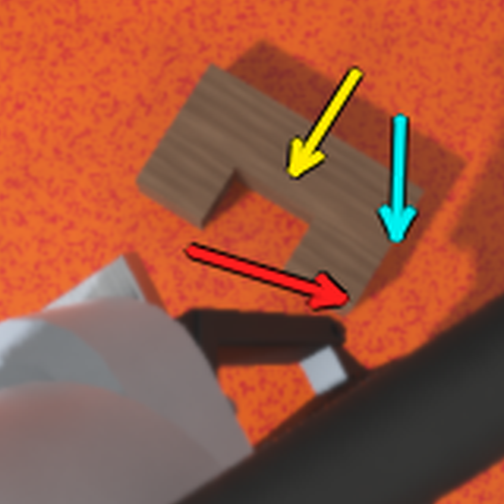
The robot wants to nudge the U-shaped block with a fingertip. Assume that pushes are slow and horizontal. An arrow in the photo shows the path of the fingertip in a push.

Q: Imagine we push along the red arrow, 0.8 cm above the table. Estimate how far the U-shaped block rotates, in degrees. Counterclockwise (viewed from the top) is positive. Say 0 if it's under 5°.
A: 24
